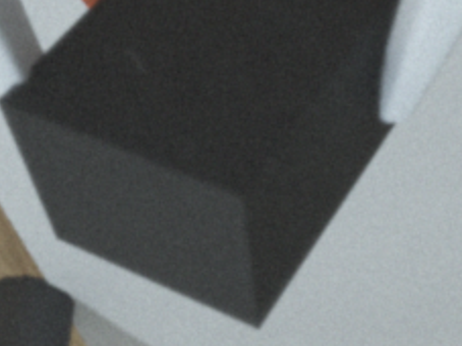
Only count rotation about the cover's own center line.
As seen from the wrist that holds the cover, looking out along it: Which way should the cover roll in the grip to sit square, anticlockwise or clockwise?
Anticlockwise
